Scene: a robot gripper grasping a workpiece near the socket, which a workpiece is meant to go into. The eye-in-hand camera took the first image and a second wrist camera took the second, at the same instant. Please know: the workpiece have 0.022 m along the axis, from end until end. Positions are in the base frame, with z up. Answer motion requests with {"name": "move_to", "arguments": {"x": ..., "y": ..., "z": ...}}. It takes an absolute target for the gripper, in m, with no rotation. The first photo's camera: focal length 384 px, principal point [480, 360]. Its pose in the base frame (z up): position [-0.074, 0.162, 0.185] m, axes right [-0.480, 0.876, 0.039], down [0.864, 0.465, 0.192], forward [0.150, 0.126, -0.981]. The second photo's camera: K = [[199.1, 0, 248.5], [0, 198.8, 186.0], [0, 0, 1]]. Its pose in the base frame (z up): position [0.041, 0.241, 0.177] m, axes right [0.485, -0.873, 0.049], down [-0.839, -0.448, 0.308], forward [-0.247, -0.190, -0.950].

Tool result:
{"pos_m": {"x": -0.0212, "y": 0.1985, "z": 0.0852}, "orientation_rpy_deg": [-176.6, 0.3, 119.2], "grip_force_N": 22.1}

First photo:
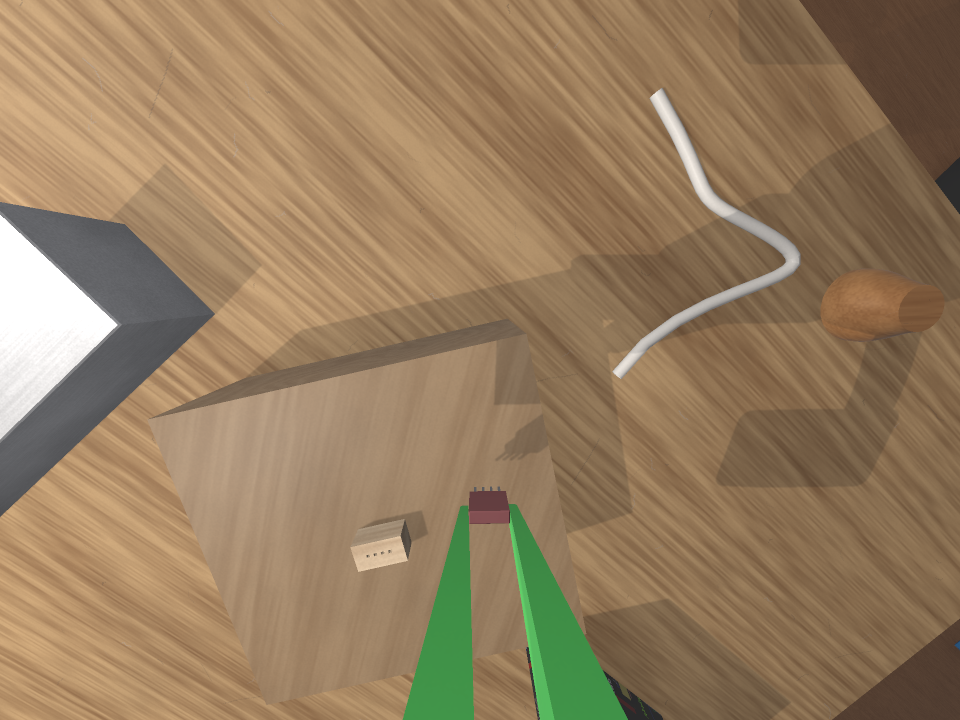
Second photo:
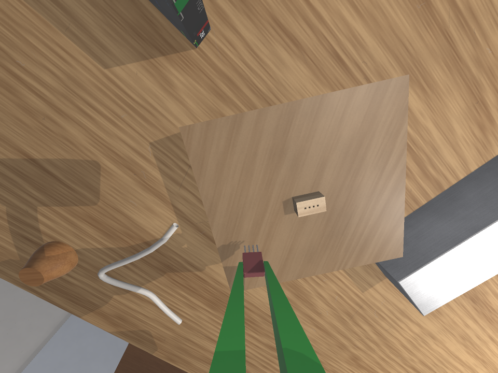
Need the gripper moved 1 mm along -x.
{"name": "move_to", "arguments": {"x": -0.0222, "y": 0.1985, "z": 0.0852}}
